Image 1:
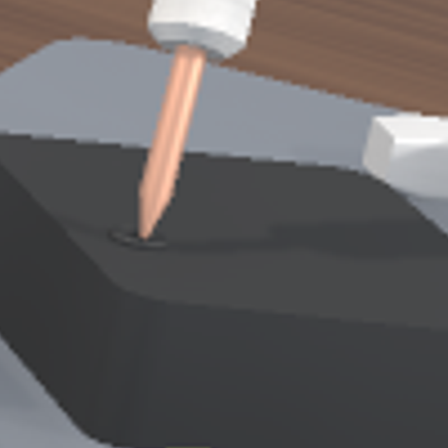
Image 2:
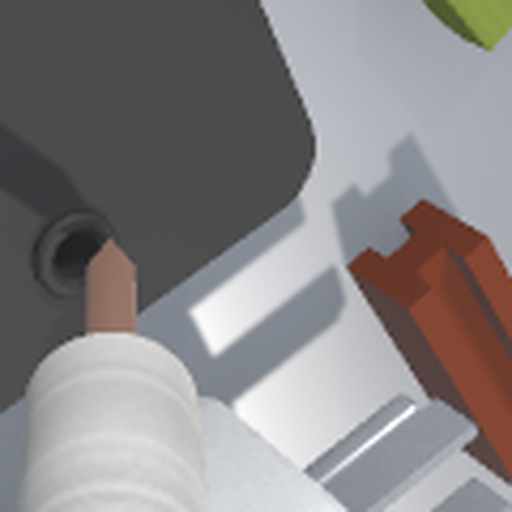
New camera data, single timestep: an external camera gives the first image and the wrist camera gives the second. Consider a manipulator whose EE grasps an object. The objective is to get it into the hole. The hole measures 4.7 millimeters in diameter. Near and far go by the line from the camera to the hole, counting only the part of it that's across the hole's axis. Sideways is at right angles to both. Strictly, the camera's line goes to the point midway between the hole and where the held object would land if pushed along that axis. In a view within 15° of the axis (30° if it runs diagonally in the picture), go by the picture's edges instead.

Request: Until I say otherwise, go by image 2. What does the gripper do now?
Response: Tilt the object's rear end 19.5° up in the image and 19.9° farther from the camera, pivoting on its tip. Move the object 2.7 mm down in the image and 1.3 mm closer to the camera. Then guide it straight in.
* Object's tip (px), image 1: [144, 238]
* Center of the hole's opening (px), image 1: [139, 233]
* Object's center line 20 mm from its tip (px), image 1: [179, 101]
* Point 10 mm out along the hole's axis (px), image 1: [154, 165]
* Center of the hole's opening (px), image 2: [80, 258]
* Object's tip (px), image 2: [110, 242]
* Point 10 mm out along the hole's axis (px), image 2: [133, 302]
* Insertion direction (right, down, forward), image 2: [-0.45, -0.37, 0.82]
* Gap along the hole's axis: 0.3 mm
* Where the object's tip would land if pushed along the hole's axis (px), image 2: [108, 241]
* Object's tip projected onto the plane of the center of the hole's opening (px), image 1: [143, 240]
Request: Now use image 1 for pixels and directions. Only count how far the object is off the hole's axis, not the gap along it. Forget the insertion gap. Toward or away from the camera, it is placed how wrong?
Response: Too much toward the camera
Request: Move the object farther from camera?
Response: Yes
